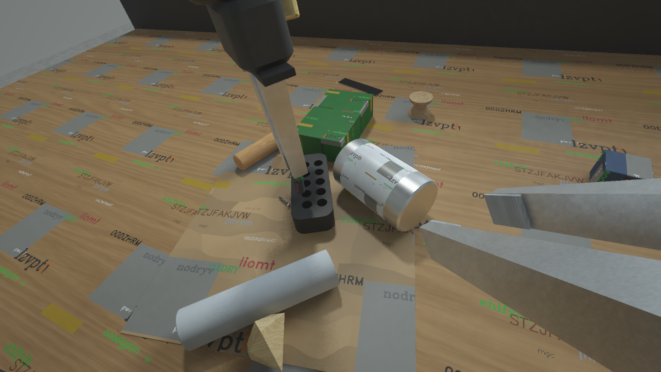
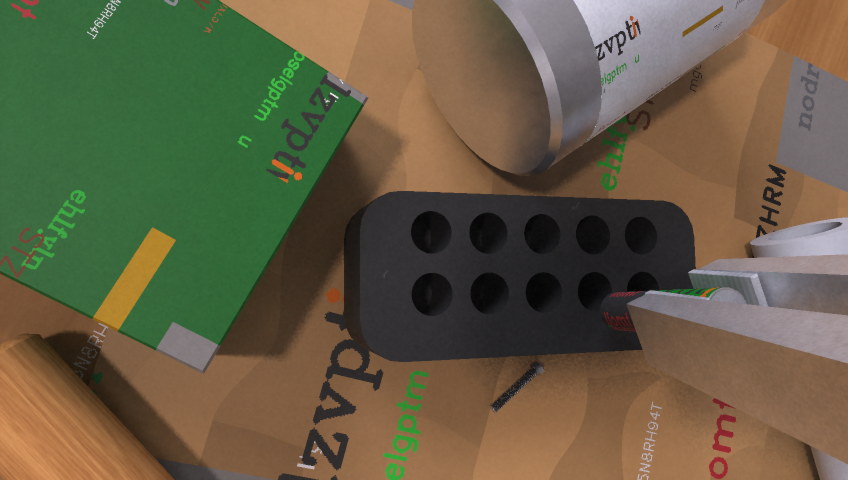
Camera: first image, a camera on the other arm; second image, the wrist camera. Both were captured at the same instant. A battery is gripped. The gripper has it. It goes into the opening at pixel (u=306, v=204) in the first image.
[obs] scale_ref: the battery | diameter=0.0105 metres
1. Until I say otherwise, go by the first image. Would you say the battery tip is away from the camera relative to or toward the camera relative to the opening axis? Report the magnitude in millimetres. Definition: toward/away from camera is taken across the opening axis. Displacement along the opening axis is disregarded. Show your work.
The first image: leading end at [300, 191], opening at [306, 204]
The second image: leading end at [616, 311], opening at [643, 290]
Let g be the gap along the axis, d the offset away from the first image's camera, and s the offset to the right in the first image
s ≈ -3.2 mm
In the first image it looks 16.0 mm out along the axis: 0.68 g + 0.74 d + 0.01 s = 16.0
In the second image it looks -7.1 mm out along the axis: 0.61 g - 0.78 d - 0.14 s = -7.1
Solving: g = 7.0 mm, d = 15.2 mm
Final answer: Away, 15.2 mm
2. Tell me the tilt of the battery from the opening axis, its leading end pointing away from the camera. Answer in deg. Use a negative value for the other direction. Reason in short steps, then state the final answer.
If it were straight, the battery would be seen about 45° from end-on
It's seen about 51° from end-on
Its back end leans 51 - 45 = 6° away from the camera, so its leading end points toward the camera
Final answer: -6
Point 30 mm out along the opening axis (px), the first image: [302, 185]
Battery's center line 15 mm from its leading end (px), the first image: [298, 180]
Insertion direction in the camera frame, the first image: [0.10, 0.70, 0.70]
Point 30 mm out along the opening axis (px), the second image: [721, 291]
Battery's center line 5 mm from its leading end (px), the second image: [626, 311]
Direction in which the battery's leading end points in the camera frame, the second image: [-0.20, 0.11, 0.97]
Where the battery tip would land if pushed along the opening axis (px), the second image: [601, 310]
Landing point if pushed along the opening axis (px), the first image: [301, 195]
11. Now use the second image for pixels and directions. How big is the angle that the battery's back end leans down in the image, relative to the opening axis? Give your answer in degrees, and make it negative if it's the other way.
-2
